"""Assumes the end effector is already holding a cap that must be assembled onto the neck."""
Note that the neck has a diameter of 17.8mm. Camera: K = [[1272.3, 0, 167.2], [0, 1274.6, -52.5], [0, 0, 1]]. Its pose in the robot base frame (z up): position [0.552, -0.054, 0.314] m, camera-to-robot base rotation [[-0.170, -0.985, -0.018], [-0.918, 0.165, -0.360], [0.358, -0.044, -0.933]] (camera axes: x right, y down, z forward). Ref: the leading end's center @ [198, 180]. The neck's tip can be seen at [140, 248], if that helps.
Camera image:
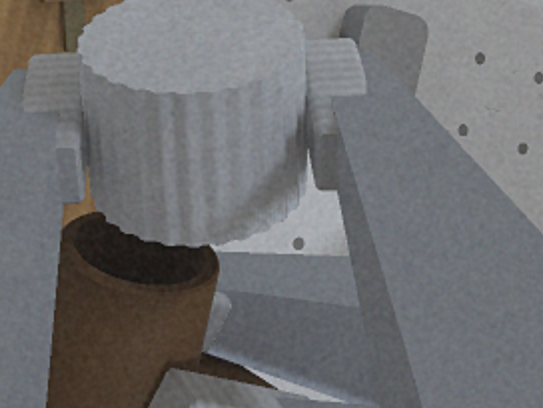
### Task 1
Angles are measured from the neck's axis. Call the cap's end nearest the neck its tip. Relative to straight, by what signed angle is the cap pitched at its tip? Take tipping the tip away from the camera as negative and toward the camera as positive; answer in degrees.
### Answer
-10°
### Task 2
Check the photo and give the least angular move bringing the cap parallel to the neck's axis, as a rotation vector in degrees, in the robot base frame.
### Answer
[6, 2, -15]
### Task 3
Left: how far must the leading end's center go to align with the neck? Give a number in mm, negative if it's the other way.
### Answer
4.7
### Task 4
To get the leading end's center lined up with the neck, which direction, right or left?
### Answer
left
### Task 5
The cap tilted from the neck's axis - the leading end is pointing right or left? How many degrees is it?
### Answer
13° right
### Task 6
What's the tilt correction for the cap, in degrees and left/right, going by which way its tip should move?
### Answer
13° left
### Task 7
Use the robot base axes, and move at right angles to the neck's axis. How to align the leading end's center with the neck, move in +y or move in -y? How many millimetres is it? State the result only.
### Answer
5.7 mm +y
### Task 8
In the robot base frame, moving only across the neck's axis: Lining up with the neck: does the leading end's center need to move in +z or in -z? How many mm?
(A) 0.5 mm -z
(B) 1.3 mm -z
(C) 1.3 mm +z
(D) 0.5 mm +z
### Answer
C
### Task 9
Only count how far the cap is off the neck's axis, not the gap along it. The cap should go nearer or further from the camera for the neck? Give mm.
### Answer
Nearer, 3.7 mm.
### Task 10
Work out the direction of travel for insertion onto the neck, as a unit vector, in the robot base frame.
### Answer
[-0.91, 0.23, -0.35]
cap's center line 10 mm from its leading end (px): [194, 101]
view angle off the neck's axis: 62°
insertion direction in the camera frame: [-0.19, 0.95, 0.26]
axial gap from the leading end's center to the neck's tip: 7.6 mm
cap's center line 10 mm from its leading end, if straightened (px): [216, 96]
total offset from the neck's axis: 6.0 mm
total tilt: 16°
